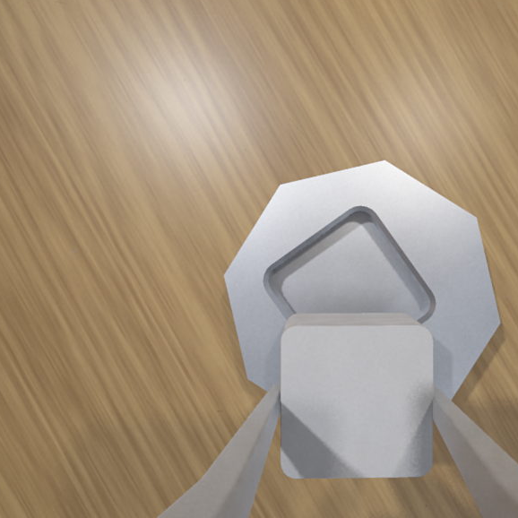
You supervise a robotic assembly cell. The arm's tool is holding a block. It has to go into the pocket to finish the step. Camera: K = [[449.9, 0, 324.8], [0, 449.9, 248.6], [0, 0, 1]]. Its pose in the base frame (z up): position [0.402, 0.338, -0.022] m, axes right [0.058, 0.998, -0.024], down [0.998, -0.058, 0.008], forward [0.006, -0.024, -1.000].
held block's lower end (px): (350, 377)
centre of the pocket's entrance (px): (349, 292)
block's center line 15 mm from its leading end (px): (354, 392)
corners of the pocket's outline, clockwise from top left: (261, 277), (364, 204), (437, 307), (334, 379)
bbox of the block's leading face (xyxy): [285, 312, 414, 442]
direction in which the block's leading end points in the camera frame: [-0.03, -0.01, 1.00]
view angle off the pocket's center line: 6 degrees
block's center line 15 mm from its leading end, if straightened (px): (351, 392)
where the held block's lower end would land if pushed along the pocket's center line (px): (349, 368)
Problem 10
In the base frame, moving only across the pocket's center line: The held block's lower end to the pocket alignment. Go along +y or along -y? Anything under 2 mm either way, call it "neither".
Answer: neither
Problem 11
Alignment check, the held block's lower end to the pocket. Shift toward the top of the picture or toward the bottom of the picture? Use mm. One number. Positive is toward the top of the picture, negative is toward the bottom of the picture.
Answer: 26.8
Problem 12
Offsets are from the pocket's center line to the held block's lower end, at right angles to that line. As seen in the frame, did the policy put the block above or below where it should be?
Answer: Below
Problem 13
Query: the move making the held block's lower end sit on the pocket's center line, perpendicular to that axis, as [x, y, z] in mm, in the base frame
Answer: [-26.8, 1.5, 0.0]
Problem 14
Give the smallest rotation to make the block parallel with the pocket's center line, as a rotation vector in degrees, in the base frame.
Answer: [3, 0, 0]
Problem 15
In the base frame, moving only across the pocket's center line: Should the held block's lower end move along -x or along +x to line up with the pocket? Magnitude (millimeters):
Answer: 26.8 mm -x
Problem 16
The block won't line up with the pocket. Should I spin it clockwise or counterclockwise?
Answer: Spin it 35° counterclockwise.
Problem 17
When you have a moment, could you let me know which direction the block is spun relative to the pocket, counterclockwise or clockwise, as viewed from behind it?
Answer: Clockwise
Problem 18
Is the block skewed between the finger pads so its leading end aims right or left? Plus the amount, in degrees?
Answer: 3 degrees left
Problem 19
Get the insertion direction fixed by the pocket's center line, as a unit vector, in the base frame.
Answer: [0.00, 0.00, -1.00]
